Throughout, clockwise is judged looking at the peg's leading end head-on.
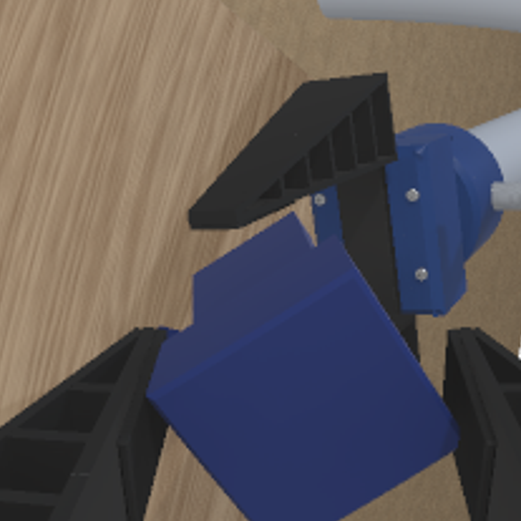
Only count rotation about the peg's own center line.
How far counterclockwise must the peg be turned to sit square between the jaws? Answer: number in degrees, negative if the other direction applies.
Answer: 31.9
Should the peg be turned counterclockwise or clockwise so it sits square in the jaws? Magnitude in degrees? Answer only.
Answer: Counterclockwise, 31.9°
